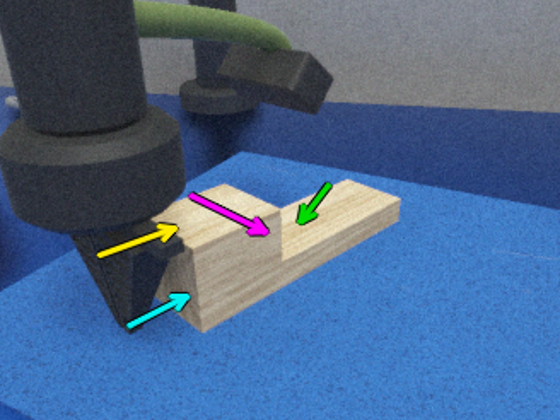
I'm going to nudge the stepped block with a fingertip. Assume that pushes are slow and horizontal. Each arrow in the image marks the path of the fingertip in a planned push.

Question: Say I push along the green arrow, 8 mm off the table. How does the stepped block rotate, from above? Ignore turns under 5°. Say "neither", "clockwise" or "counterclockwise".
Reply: clockwise
